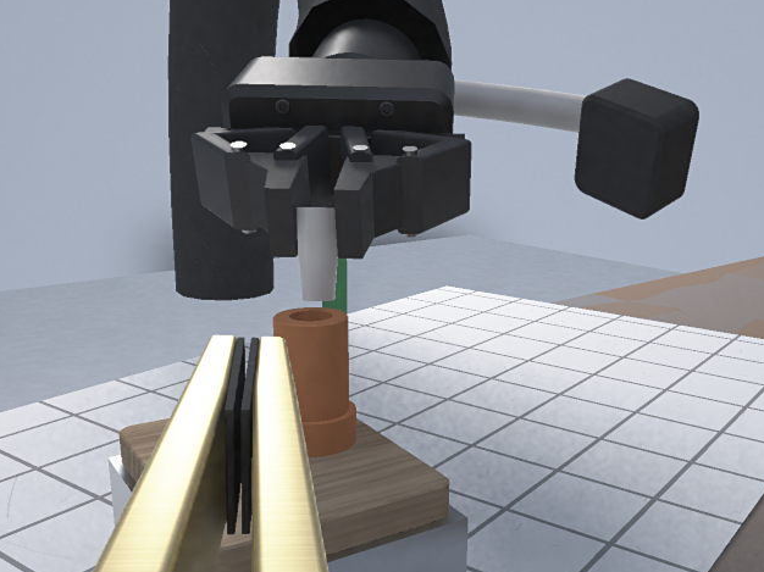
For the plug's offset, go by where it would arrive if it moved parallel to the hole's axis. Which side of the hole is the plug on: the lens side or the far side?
the far side

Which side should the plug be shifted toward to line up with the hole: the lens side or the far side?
the lens side

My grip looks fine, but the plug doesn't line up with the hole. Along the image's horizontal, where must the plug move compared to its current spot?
To the left of it.

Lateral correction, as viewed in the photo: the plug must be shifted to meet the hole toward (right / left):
Left

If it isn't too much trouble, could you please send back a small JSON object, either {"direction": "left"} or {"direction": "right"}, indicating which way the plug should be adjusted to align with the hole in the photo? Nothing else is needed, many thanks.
{"direction": "left"}

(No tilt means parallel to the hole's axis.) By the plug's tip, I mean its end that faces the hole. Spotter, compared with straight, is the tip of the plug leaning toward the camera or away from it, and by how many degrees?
Toward the camera, 7°

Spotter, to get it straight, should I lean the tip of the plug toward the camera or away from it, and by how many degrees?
Away from the camera, 7°

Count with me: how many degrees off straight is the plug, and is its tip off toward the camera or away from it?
7 degrees, toward the camera.
